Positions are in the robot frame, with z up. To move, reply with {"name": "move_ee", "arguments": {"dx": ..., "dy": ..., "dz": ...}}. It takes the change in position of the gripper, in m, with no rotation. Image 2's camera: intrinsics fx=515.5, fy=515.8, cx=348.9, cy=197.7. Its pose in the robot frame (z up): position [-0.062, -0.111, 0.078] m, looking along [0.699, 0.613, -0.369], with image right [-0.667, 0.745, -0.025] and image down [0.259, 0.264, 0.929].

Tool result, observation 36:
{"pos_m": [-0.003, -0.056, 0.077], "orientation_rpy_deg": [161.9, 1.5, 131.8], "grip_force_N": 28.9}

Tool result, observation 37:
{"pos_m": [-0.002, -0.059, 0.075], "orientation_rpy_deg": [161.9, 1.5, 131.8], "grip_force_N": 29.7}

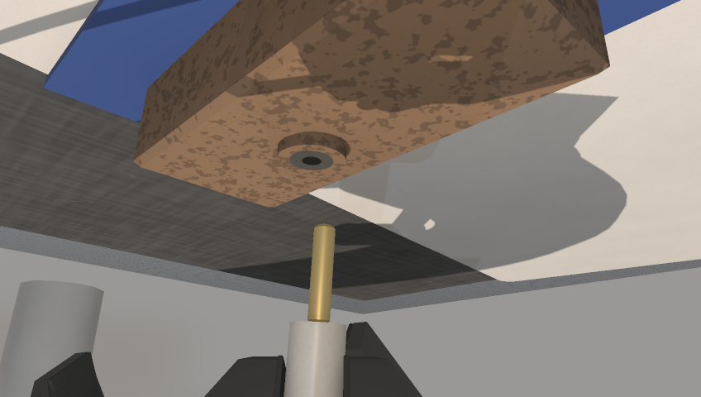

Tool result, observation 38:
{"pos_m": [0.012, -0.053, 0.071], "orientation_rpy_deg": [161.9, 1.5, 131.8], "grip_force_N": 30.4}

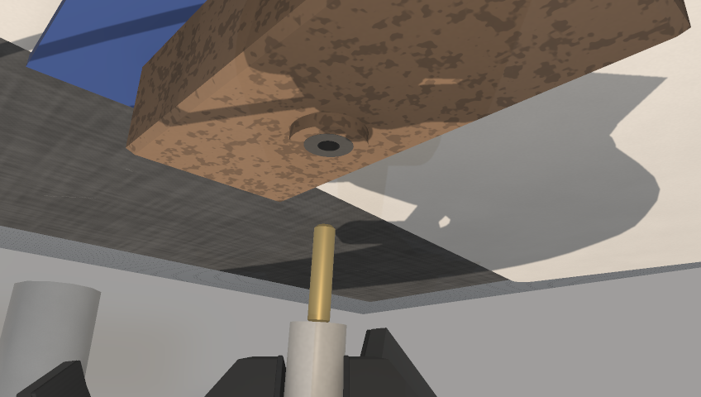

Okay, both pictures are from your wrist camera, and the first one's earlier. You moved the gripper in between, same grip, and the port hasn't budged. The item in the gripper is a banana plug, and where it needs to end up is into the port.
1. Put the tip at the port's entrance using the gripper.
{"name": "move_ee", "arguments": {"dx": 0.000, "dy": 0.000, "dz": -0.017}}
